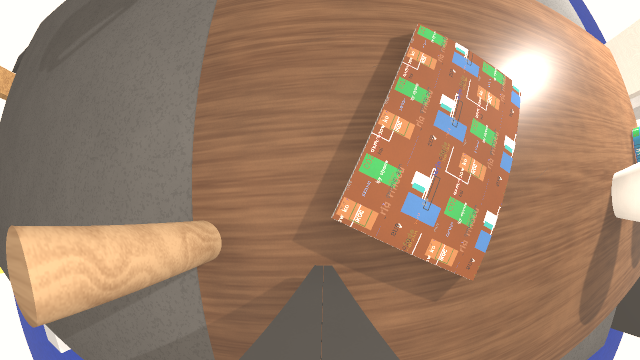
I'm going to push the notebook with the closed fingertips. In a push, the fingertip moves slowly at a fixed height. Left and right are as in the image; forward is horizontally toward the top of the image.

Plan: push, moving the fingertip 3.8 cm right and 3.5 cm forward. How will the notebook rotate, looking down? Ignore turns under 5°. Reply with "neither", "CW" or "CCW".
neither
